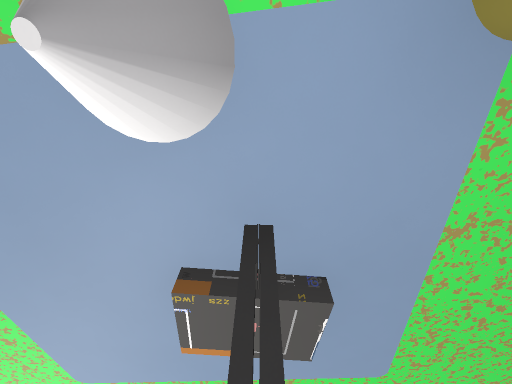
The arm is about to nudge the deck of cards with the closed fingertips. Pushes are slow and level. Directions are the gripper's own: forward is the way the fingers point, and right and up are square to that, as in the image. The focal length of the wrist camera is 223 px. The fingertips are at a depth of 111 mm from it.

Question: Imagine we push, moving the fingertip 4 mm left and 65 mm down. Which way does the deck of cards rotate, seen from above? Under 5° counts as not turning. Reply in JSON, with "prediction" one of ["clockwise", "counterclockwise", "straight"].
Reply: {"prediction": "straight"}

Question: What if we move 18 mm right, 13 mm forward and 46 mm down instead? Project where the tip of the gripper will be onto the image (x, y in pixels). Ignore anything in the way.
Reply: (285, 279)

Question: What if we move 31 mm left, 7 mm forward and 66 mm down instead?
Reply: (211, 304)

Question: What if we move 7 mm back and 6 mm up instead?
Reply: (257, 235)

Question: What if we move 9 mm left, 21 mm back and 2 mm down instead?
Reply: (236, 273)
